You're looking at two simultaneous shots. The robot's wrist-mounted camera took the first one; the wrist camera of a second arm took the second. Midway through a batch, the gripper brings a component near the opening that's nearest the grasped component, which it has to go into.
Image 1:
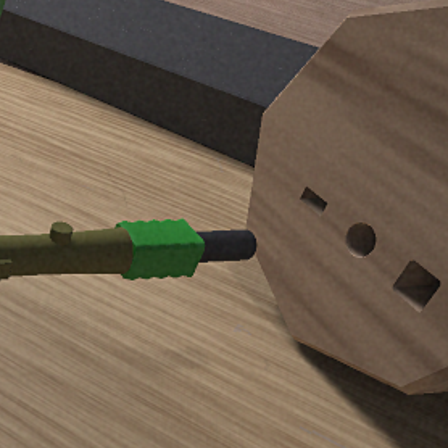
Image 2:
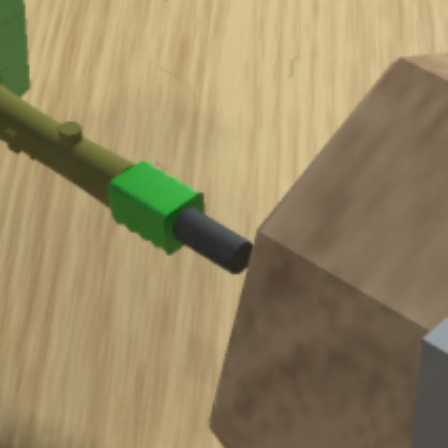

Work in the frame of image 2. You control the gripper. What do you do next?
It's lined up and straight, so push it straight in.
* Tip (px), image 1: (246, 244)
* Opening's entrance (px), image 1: (360, 239)
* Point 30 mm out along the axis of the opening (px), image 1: (193, 248)
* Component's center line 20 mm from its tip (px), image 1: (130, 250)
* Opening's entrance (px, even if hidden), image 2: (363, 331)
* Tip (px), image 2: (242, 258)
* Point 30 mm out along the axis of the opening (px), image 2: (194, 230)
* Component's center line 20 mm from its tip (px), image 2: (136, 194)
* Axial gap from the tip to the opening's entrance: 21.0 mm
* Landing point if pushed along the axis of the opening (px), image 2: (363, 330)
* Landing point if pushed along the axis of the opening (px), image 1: (361, 238)
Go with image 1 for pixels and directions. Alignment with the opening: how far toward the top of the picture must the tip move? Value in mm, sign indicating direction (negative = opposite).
-0.1
